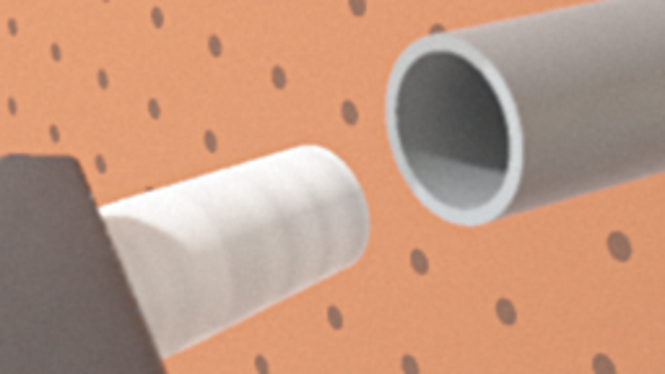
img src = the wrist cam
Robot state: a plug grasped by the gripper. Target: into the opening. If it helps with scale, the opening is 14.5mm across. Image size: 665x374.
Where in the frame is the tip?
(321, 207)
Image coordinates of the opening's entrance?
(450, 130)
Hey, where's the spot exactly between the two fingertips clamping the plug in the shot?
(39, 301)
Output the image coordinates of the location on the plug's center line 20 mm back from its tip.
(166, 269)
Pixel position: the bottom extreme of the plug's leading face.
(342, 268)
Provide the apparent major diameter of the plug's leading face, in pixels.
128 px
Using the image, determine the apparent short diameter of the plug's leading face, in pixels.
84 px
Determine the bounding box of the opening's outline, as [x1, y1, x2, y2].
[395, 50, 510, 210]
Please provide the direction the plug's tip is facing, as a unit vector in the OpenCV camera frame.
[0.79, -0.20, 0.58]
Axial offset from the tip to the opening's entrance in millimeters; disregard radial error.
3.1 mm
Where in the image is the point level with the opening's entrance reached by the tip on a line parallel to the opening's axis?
(346, 200)
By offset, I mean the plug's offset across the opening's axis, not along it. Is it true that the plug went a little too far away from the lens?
Yes
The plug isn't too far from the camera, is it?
Yes, it is.
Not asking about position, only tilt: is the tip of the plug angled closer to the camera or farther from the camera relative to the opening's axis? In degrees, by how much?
farther, 5°
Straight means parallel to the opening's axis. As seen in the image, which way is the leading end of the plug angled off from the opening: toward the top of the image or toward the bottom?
top
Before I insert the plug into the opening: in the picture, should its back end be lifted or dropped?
Lifted
